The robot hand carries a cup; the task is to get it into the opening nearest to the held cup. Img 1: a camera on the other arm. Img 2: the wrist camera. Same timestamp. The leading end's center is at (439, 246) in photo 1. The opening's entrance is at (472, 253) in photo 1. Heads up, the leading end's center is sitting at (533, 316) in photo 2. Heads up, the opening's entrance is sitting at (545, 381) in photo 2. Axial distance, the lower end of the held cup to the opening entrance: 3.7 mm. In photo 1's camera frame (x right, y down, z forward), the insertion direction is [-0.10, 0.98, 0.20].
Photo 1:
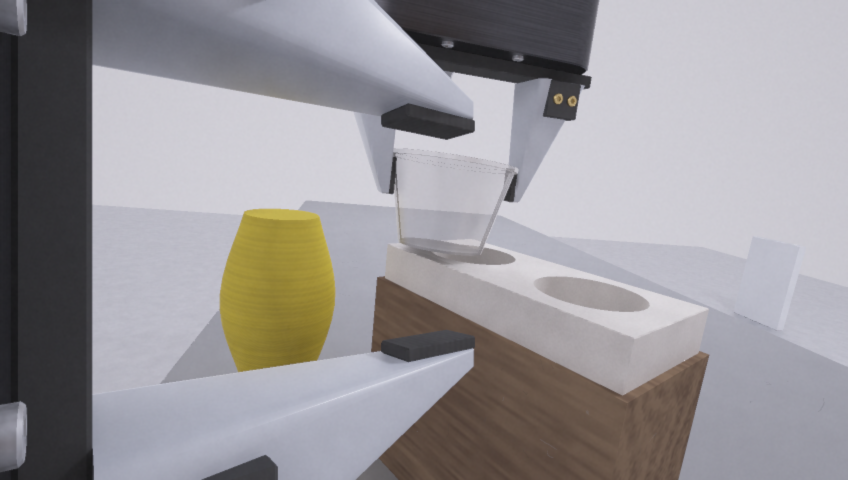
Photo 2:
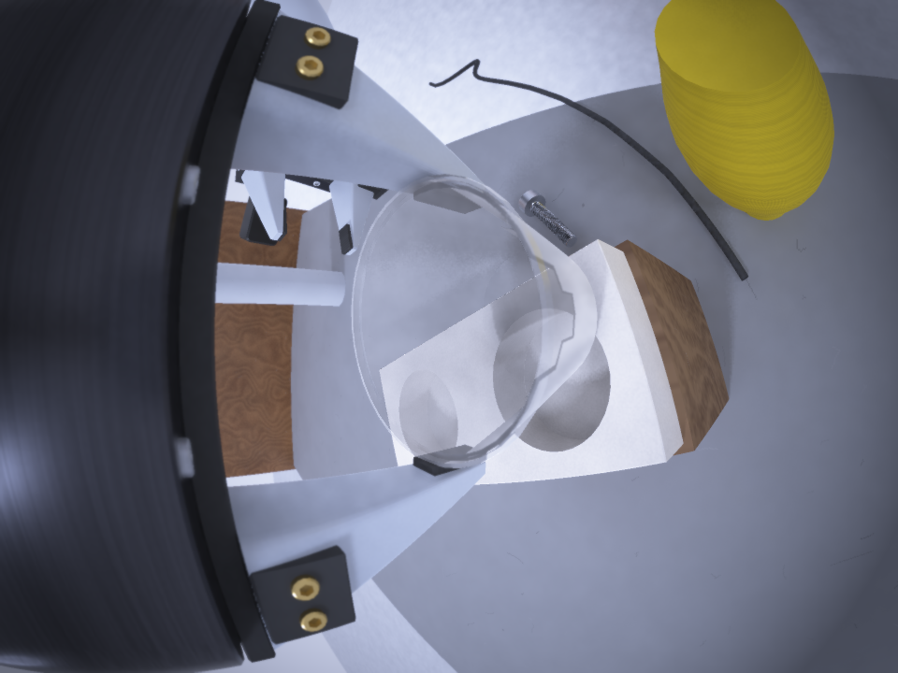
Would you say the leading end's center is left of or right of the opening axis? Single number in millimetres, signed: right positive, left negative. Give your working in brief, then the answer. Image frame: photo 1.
Leading end at (439, 246), opening at (472, 253)
Gap along the axis ≈ 3.7 mm
Pushed straight in, it lands at (438, 253)
Its miss has a component of 33.7 px left
Scale that way ≈ 1.93 px/mm
Offset = 33.7 / 1.93 = 17.5 mm
=> -17.5
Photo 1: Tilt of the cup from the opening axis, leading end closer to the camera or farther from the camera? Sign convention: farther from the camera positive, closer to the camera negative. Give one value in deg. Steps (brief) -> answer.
If it were straight, the cup would be seen about 78° from end-on
It's seen about 83° from end-on
Its back end leans 83 - 78 = 5° farther from the camera, so its leading end points closer to the camera
=> -5
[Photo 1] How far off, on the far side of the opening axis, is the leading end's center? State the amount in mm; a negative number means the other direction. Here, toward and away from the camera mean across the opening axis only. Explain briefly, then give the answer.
Photo 1: leading end at (439, 246), opening at (472, 253)
Photo 2: leading end at (533, 316), opening at (545, 381)
Let g be the gap along the axis, d the offset away from photo 1's camera, and s the offset to the right in photo 1
s ≈ -17.5 mm
In photo 1 it looks 1.3 mm out along the axis: 0.98 g + 0.21 d + 0.01 s = 1.3
In photo 2 it looks 0.2 mm out along the axis: 0.58 g - 0.65 d + 0.48 s = 0.2
Solving: g = 3.6 mm, d = -10.0 mm
=> -10.0
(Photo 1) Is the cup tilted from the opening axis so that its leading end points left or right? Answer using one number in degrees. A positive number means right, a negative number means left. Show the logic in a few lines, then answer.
Leading end at (439, 246)
30 mm back along its center line: (448, 188)
If it were straight, that would be at (445, 187)
The difference has a component of 2.8 px right
At about 2.01 px/mm, that's 2.8 / 2.01 = 1.4 mm
Its back end leans asin(1.4 / 30) = 3° that way, so its leading end points left
=> -3
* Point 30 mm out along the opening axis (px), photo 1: (479, 197)
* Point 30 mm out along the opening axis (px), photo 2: (475, 392)
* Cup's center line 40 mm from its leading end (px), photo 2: (432, 322)
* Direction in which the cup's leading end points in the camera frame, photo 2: [0.74, -0.08, 0.67]
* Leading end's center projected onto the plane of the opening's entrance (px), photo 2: (540, 316)
